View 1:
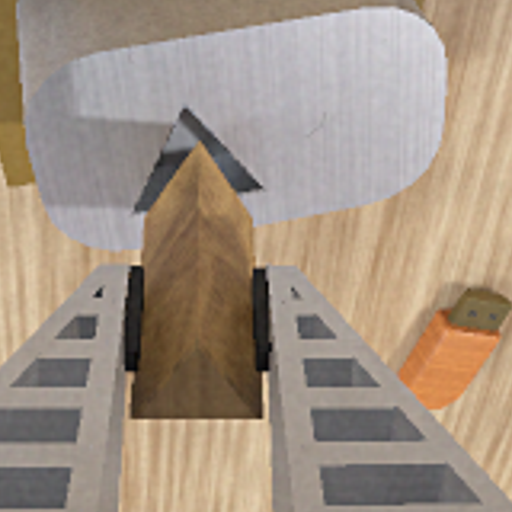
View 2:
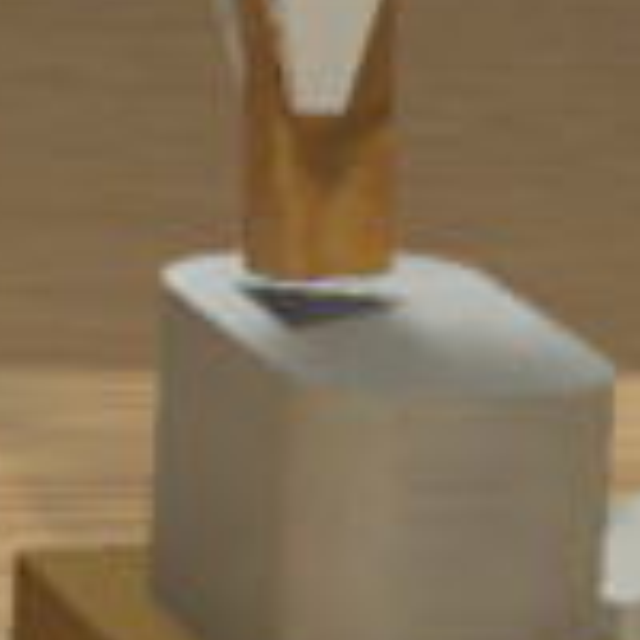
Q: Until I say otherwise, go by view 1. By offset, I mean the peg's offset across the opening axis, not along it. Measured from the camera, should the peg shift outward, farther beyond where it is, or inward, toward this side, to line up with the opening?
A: Inward

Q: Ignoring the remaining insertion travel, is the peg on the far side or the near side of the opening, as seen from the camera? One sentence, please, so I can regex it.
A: It is on the far side.

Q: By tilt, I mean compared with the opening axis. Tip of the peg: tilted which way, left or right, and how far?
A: 10° to the right

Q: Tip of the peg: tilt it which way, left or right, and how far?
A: 10° to the left

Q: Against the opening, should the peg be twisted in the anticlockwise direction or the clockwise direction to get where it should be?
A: anticlockwise

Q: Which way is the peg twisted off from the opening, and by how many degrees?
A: Clockwise, 7°
